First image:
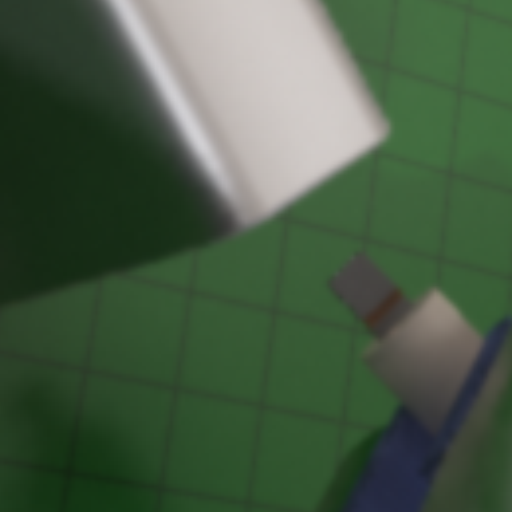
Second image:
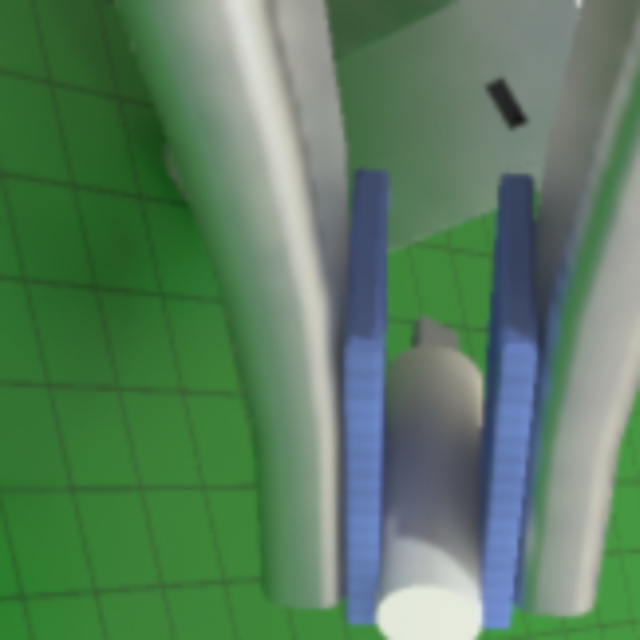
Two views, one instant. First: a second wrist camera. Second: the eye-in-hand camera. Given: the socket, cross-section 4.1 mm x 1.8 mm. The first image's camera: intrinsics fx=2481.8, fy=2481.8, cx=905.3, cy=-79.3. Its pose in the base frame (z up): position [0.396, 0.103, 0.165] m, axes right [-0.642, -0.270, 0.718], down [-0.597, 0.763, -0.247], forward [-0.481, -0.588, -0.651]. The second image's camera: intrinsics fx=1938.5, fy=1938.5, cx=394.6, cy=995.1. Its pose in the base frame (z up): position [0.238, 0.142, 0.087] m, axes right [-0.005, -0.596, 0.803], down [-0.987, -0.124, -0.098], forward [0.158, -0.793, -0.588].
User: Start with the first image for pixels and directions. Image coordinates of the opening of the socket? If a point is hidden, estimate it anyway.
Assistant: [258, 199]
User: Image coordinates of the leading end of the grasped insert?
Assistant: [343, 266]
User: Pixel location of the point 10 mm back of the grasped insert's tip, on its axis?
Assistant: [432, 360]
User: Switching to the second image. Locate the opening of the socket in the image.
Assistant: [506, 104]
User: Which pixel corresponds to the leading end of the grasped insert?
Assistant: [435, 328]
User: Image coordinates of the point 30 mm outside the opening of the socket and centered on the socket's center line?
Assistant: [400, 358]
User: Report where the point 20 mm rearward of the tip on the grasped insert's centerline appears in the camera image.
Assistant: [431, 512]
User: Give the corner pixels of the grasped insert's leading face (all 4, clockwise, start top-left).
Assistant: [420, 313], [458, 333], [449, 343], [412, 324]
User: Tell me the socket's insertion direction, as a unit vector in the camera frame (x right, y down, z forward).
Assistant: [0.27, -0.82, 0.51]
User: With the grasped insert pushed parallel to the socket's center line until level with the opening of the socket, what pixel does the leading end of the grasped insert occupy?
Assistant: [465, 255]
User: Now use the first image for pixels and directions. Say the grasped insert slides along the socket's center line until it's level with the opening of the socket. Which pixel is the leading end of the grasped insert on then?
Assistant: [283, 158]
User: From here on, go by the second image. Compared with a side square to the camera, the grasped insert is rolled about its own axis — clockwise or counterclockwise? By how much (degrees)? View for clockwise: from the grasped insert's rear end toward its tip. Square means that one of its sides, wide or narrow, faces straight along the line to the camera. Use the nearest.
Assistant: 32° clockwise
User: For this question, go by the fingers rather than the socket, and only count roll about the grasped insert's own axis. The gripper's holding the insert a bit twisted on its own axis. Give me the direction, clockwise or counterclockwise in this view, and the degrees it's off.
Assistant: Clockwise, 31°
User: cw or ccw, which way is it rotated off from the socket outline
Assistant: ccw
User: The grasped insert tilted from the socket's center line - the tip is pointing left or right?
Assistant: Left
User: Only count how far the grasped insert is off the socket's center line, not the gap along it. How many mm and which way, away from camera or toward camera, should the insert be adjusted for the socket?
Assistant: 14.3 mm toward the camera.
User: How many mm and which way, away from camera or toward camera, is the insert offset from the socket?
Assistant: 14.3 mm away from the camera.
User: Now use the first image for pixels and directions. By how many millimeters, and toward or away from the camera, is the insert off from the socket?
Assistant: 14.1 mm away from the camera.
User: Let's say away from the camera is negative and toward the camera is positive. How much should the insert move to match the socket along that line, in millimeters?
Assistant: +14.1 mm
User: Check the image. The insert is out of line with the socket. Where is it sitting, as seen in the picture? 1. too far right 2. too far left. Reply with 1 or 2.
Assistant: 1
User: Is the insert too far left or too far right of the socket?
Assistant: right
